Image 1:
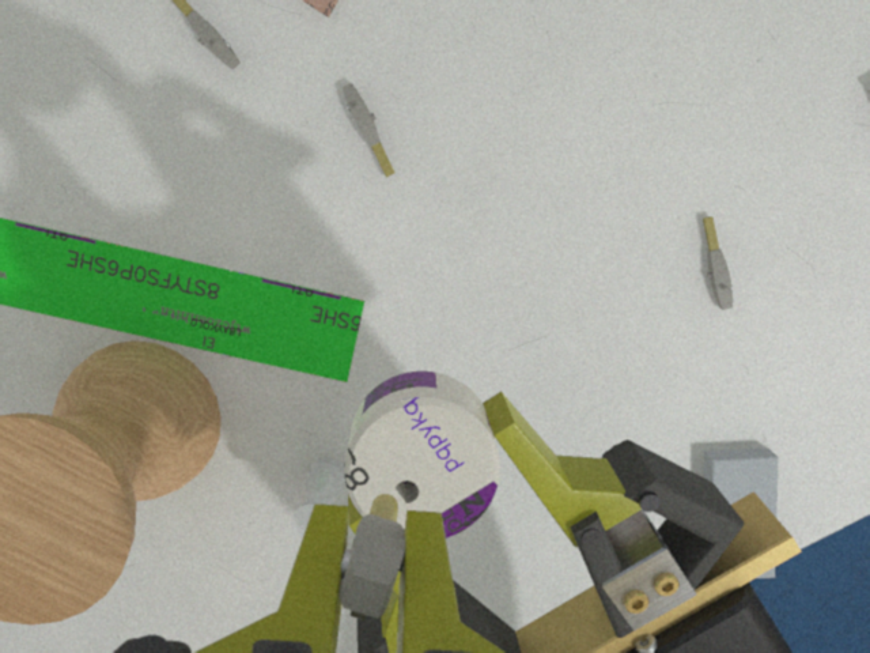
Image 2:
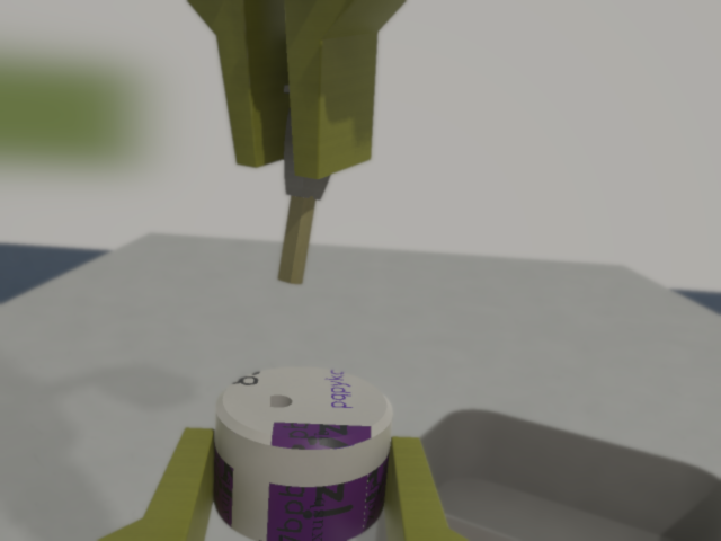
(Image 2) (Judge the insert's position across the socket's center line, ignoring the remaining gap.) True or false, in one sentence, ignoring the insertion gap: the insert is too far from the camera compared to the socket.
True, it is too far from the camera.
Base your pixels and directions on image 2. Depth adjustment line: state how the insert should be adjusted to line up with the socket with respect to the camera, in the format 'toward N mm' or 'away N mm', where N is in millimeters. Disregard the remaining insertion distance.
toward 7.6 mm
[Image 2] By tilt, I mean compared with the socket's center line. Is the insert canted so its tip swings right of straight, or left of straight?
Left
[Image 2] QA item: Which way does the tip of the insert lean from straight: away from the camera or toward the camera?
The tip leans 10° toward the camera.
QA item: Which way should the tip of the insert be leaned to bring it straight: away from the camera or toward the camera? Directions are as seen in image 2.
The tip should be leaned 10° away from the camera.
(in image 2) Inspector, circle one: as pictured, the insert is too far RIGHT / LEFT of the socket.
Right
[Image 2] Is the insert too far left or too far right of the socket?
right
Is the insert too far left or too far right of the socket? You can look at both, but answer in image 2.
right
